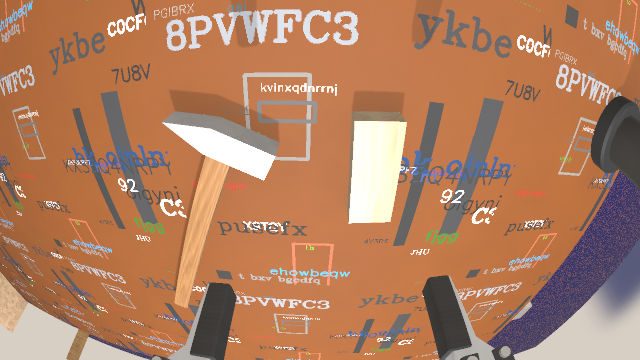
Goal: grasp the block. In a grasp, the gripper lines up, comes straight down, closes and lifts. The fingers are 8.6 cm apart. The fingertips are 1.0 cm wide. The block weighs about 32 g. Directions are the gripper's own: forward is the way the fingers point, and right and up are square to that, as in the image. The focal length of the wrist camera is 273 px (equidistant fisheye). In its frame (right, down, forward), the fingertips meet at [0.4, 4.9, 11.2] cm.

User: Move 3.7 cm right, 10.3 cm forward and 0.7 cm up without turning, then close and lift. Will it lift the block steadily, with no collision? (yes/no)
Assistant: yes

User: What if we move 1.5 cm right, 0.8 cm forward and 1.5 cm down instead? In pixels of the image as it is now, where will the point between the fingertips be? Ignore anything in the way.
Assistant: [360, 292]

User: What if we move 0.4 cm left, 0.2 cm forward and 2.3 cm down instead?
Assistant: [322, 312]

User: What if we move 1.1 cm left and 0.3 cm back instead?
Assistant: [304, 299]

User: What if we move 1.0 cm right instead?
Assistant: [352, 292]
